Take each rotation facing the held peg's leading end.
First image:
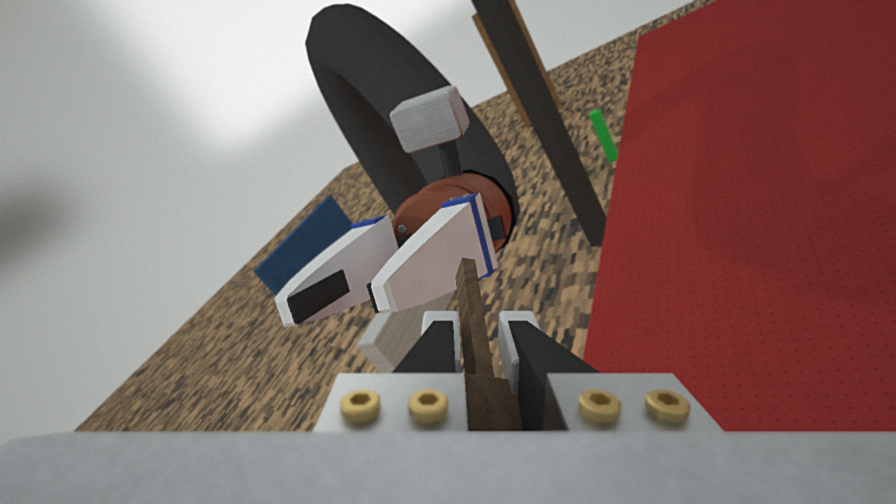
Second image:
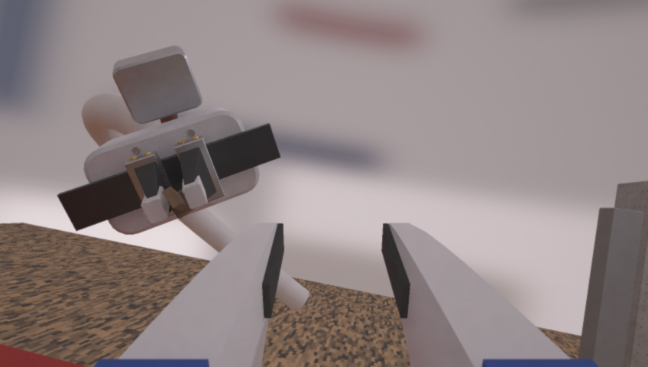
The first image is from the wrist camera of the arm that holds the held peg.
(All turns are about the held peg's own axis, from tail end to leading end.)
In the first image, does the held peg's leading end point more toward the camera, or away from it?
Away
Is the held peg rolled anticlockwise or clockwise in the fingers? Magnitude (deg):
Anticlockwise, 14°
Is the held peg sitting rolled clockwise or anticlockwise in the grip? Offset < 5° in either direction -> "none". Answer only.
Anticlockwise
